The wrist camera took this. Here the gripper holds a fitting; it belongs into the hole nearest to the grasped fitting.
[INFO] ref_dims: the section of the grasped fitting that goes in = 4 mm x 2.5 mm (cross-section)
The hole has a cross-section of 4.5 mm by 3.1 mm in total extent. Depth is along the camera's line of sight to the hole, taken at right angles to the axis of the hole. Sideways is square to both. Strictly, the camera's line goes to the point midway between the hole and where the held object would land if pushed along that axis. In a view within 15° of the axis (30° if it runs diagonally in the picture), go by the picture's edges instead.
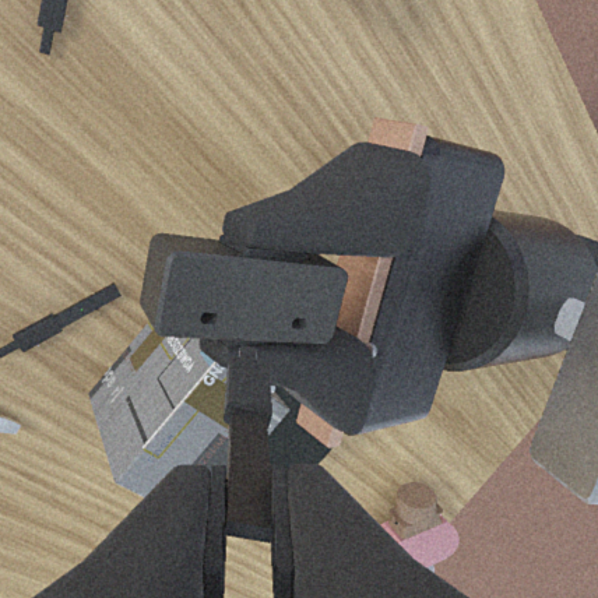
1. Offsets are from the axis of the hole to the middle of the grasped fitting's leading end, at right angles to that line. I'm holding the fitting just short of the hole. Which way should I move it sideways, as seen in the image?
Left.
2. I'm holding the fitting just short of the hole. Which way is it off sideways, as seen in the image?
Right.
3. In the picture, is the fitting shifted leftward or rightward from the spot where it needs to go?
It's shifted rightward.
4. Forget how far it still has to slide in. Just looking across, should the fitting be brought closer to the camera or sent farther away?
closer
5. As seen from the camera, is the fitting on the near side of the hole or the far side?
far
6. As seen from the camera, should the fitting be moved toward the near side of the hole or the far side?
near
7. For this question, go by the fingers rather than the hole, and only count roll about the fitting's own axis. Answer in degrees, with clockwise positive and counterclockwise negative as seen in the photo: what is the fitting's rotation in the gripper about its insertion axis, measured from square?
+12.5°
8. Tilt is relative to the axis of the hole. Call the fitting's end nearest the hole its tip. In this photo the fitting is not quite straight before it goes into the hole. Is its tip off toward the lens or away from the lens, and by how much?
Away from the lens, 14.3°
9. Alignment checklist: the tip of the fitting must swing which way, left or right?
left
